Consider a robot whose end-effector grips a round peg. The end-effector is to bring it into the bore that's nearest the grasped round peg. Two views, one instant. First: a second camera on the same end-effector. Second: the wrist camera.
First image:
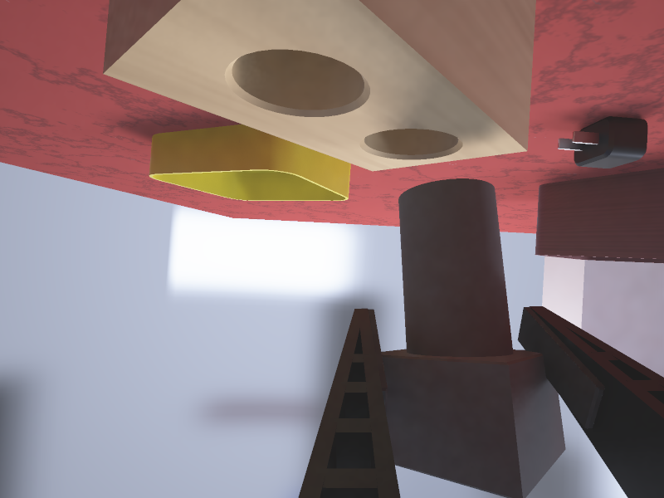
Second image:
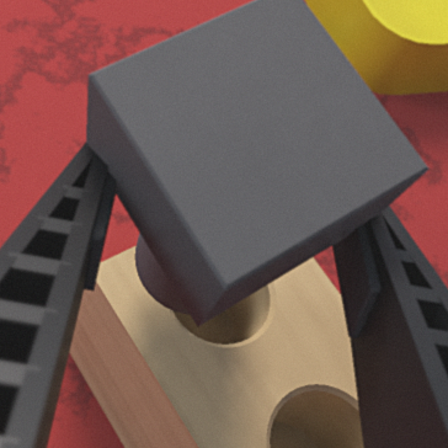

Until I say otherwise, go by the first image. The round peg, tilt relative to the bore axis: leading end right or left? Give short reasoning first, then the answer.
Leading end at (444, 196)
50 mm back along its center line: (459, 369)
If it were straight, that would be at (434, 362)
The difference has a component of 22.7 px right
At about 3.69 px/mm, that's 22.7 / 3.69 = 6.2 mm
Its back end leans asin(6.2 / 50) = 7° that way, so its leading end points left
=> Left

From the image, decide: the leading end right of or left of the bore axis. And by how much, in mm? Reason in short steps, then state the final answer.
Leading end at (444, 196), bore at (409, 146)
Gap along the axis ≈ 14.7 mm
Pushed straight in, it lands at (447, 148)
Its miss has a component of 38.4 px right
Scale that way ≈ 3.4 px/mm
Offset = 38.4 / 3.4 = 11.3 mm
=> Right, 11.3 mm

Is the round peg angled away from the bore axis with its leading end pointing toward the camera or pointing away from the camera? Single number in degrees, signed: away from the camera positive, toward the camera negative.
9
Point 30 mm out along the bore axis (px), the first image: (403, 244)
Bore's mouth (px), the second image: (220, 290)
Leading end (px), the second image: (192, 257)
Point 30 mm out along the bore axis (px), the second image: (259, 237)
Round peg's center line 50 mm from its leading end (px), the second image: (234, 175)
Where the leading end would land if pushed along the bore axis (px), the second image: (178, 282)

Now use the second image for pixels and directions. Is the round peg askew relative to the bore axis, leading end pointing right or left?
Right
